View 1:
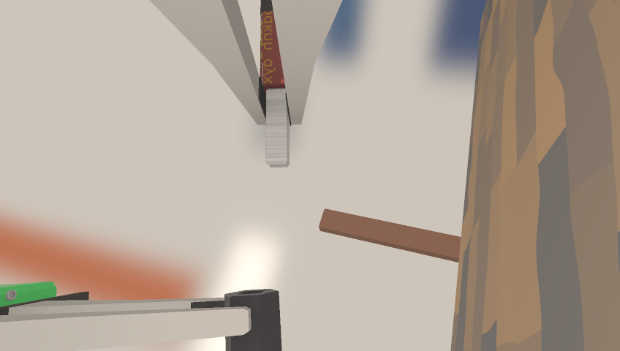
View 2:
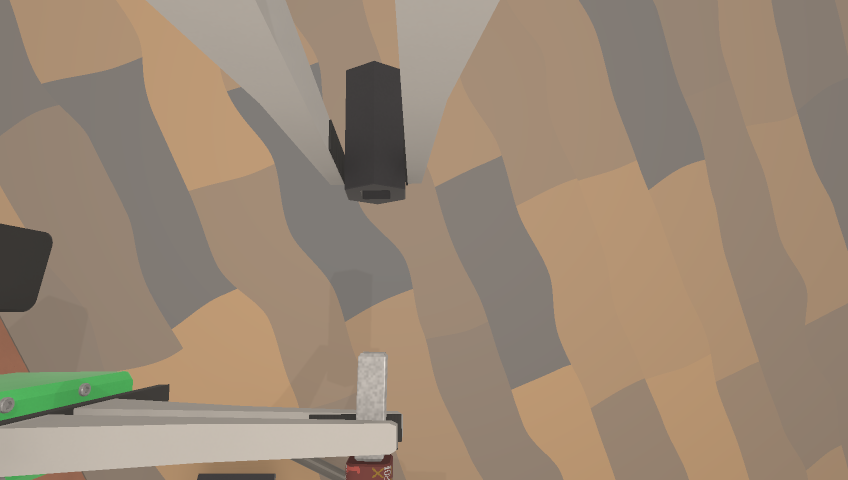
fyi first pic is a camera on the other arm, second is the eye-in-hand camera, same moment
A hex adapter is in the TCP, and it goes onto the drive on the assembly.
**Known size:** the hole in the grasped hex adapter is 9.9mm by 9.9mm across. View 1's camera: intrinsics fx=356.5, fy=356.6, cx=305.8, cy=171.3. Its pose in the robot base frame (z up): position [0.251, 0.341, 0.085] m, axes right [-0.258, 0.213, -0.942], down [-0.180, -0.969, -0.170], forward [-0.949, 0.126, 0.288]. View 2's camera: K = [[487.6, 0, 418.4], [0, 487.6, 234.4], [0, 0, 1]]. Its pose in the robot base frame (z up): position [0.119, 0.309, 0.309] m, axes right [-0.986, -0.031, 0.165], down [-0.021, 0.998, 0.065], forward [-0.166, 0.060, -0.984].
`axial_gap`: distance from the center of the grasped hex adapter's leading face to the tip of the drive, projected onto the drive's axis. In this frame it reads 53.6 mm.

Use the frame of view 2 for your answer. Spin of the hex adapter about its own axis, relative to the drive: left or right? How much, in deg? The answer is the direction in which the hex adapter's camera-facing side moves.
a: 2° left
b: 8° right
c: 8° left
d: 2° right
d
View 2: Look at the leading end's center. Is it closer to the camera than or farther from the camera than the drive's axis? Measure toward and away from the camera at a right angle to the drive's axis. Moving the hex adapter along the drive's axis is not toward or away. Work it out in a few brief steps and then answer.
View 2: leading end at x=375, y=194, drive at x=373, y=352
View 1: leading end at x=251, y=292, drive at x=277, y=165
Let g be the gap along the axis, d the offset away from view 2's camera, and s the offset to the right in view 2
s ≈ -0.8 mm
In view 2 it looks 52.6 mm out along the axis: 1.0 g + 0.07 d = 52.6
In view 1 it looks -10.8 mm across the axis (right is positive): 0.97 d + 0.26 s = -10.8
Solving: g = 53.4 mm, d = -10.9 mm
Final answer: closer
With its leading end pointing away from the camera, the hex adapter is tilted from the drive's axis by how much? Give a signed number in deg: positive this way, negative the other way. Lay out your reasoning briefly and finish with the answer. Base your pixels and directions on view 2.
If it were straight, the hex adapter would be seen about 104° from end-on
It's seen about 108° from end-on
Its tail end leans 108 - 104 = 4° farther from the camera, so its leading end points closer to the camera
Final answer: -4
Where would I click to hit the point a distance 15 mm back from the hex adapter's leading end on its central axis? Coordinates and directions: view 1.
x=252, y=330
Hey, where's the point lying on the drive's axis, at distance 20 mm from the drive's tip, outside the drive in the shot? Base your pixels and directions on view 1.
x=277, y=211
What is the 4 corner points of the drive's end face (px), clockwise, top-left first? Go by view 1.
x=267, y=164, x=285, y=163, x=287, y=167, x=270, y=167
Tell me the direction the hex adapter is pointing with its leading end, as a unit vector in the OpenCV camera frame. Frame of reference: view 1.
[-0.07, -0.98, 0.21]
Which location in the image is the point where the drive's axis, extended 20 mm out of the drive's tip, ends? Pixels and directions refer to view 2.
x=375, y=294
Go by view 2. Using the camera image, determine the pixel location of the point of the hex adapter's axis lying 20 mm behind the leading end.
x=376, y=140
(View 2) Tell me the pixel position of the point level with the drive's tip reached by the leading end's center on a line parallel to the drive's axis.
x=370, y=355
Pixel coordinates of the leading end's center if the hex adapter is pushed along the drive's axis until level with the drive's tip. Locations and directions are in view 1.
x=253, y=166
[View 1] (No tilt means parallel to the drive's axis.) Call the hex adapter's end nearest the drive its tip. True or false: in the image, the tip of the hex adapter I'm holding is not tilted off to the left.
False
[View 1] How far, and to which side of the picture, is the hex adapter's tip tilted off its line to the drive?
3° to the left
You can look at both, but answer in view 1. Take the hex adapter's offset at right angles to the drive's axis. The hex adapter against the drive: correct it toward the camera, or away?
toward the camera
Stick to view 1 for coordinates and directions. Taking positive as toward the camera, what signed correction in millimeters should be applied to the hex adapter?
+2.4 mm
